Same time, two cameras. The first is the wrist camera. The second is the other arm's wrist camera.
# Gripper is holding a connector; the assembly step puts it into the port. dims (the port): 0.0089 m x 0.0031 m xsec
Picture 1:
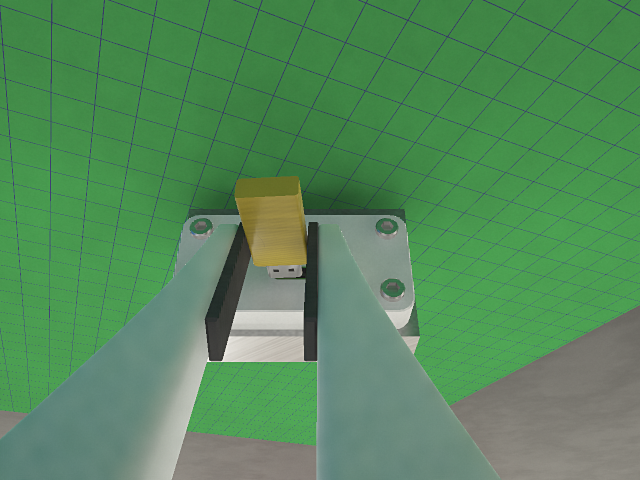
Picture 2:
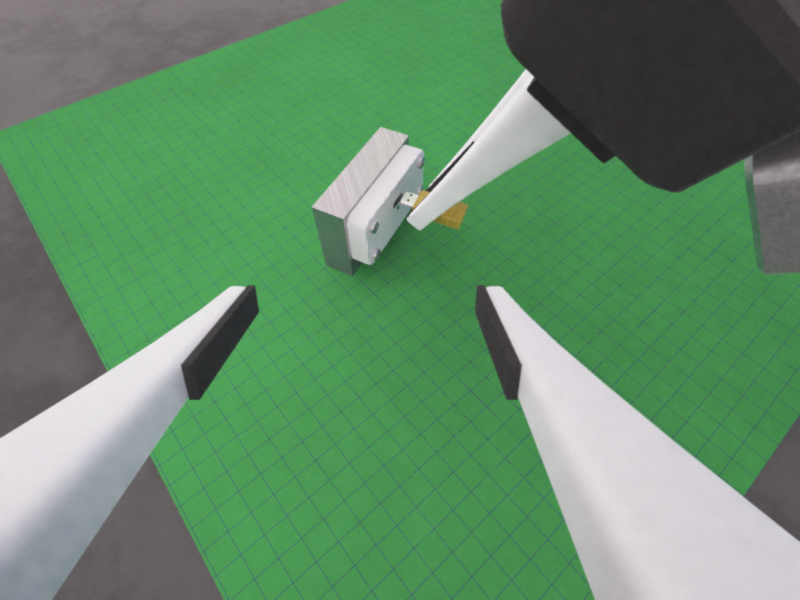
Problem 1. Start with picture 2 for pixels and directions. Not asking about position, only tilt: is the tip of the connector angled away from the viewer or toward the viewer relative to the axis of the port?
toward

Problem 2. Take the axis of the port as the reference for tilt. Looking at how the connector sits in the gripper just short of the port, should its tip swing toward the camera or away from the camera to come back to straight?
Its tip should swing 4.8° away from the camera.
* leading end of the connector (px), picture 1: x=285, y=274
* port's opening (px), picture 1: x=291, y=272
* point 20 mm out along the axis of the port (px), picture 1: x=287, y=224
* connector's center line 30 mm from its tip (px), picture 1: x=267, y=188
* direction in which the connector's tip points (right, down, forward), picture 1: [0.07, 0.62, 0.78]
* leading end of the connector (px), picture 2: x=403, y=197
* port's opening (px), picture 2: x=397, y=200
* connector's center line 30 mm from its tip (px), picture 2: x=462, y=216
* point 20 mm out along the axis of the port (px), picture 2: x=435, y=213
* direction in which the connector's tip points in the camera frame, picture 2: [-0.92, -0.34, 0.18]
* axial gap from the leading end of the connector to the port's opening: 0.23 cm
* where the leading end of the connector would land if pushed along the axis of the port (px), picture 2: x=398, y=196
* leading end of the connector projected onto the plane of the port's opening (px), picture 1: x=286, y=278

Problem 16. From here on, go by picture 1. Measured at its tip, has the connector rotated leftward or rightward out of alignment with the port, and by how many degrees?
Rightward, 3.8°

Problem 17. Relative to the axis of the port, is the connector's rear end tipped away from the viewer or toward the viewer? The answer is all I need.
away

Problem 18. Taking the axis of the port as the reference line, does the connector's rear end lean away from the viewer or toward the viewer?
away
